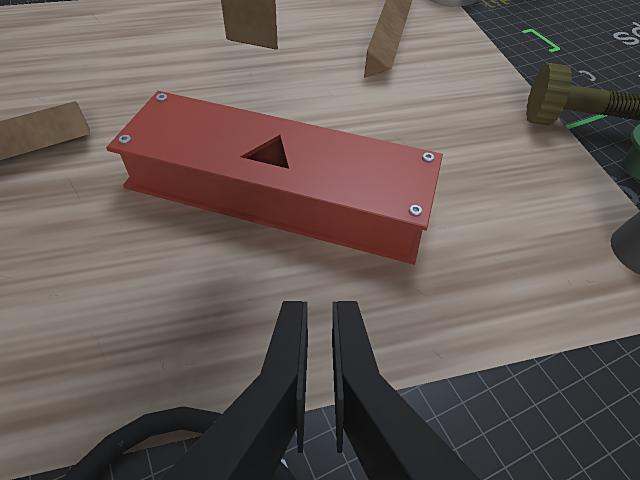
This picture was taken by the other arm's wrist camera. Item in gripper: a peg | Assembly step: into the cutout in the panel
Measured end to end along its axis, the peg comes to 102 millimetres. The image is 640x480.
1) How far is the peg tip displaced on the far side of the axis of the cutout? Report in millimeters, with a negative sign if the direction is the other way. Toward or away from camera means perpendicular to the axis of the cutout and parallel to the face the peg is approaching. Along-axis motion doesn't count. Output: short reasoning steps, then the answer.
Bottom at [258, 38], cutout at [269, 153]
Gap along the axis ≈ 47.9 mm
Pushed straight in, it lands at [267, 154]
Its miss has a component of 1.1 px closer to the camera
Scale that way ≈ 1.7 px/mm
Offset = 1.1 / 1.7 = 0.6 mm
Answer: -0.6

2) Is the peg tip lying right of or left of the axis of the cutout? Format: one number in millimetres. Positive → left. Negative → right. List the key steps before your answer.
Bottom at [258, 38], cutout at [269, 153]
Gap along the axis ≈ 47.9 mm
Pushed straight in, it lands at [267, 154]
Its miss has a component of 2.1 px left
Scale that way ≈ 2.52 px/mm
Offset = 2.1 / 2.52 = 0.8 mm
Answer: 0.8

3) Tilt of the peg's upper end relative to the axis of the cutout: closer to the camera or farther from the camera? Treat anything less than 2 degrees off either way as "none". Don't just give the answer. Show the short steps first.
If it were straight, the peg would be seen about 62° from end-on
It's seen about 62° from end-on
Its upper end leans 62 - 62 = 0°
Answer: none
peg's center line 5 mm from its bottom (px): [256, 22]
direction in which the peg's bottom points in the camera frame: [-0.03, 0.61, 0.79]
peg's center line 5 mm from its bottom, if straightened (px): [256, 22]
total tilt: 0 degrees
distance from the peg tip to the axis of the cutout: 1.1 mm
